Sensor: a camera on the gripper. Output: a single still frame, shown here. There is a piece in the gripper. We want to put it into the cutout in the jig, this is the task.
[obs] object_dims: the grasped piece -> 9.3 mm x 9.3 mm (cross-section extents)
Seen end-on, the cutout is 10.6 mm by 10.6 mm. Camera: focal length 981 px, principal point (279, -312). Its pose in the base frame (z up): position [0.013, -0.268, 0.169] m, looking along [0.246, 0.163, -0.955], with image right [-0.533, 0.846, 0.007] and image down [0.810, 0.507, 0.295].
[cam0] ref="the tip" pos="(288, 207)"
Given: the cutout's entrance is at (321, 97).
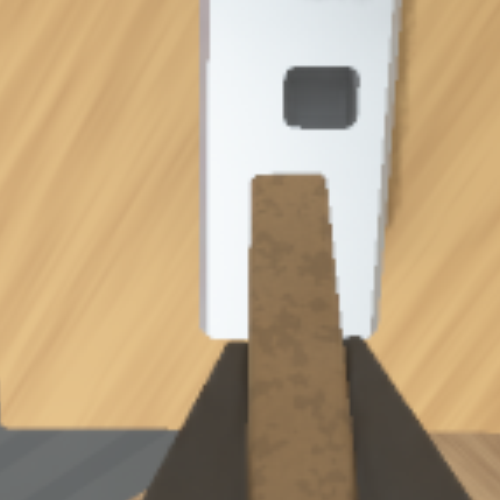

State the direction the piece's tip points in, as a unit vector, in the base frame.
[0.09, 0.04, -1.00]
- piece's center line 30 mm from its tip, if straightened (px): (294, 467)
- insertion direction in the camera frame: [-0.01, -0.30, 0.96]
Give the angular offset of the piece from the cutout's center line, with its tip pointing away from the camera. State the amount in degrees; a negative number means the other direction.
5.2
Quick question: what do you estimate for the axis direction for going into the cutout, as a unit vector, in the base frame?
[0.00, 0.00, -1.00]
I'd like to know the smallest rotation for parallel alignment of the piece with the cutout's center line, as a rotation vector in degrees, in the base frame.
[-2, 5, 0]
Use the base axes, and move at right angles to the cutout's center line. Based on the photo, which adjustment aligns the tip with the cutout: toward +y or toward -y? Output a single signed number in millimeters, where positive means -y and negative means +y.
-5
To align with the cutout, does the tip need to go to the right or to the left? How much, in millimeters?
right, 5 mm
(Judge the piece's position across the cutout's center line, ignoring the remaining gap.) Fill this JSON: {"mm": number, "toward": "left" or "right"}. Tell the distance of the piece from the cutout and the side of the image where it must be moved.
{"mm": 5, "toward": "right"}
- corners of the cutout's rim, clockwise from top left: (284, 65), (360, 66), (356, 129), (282, 128)
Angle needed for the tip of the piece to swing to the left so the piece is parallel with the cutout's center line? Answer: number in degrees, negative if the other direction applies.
-1.1
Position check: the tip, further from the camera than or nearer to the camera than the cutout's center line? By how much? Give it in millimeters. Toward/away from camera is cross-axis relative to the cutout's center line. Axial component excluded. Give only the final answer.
nearer, 1 mm
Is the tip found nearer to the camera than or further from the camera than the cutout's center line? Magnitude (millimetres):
nearer, 1 mm
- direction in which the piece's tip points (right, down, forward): [-0.02, -0.21, 0.98]
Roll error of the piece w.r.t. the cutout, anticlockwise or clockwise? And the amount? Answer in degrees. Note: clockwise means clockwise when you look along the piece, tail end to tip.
anticlockwise, 2.4 degrees
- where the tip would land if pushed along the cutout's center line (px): (286, 91)
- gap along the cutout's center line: 20 mm
